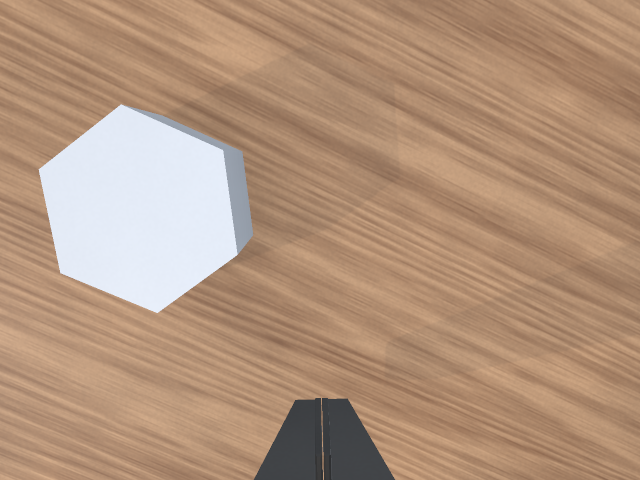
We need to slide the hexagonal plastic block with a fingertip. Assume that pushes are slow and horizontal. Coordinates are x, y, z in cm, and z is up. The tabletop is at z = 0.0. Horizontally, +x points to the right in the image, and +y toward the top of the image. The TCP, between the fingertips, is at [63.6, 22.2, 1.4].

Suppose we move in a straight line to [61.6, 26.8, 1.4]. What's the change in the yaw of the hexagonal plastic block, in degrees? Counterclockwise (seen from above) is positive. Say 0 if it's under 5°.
22

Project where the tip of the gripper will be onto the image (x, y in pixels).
[233, 224]

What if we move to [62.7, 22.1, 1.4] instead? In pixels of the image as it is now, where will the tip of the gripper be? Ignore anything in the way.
[284, 420]
